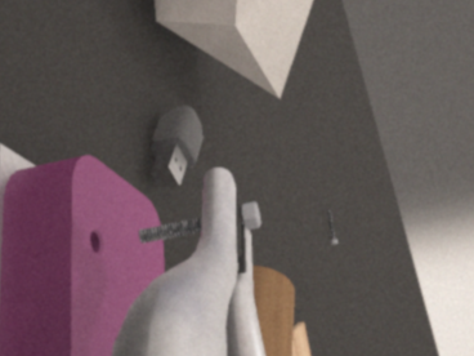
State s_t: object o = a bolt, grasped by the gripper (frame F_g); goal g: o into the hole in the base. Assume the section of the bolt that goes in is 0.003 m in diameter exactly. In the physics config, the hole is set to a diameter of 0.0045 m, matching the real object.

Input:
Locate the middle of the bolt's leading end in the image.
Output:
(140, 236)

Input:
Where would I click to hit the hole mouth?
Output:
(97, 241)

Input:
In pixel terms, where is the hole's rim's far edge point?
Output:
(101, 241)

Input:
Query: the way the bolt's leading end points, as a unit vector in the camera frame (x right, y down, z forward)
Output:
[-0.97, 0.18, 0.17]

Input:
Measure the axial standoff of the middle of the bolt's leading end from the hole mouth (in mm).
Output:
11.7 mm

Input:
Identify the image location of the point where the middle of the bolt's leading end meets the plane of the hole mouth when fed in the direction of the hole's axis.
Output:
(88, 245)

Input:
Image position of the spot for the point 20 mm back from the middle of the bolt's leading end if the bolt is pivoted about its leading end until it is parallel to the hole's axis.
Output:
(236, 220)

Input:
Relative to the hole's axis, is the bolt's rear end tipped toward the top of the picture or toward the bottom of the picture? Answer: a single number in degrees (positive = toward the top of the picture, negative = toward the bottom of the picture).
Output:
1

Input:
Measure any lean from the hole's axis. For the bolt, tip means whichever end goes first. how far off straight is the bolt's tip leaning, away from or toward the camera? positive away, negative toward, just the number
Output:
-6°

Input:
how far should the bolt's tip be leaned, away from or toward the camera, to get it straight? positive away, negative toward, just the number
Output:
+6°

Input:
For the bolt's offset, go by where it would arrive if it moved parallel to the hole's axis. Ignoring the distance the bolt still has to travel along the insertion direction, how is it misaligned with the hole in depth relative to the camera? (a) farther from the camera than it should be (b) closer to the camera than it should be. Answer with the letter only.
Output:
b

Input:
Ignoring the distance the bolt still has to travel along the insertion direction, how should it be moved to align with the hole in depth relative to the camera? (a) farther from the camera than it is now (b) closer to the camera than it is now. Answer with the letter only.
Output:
a
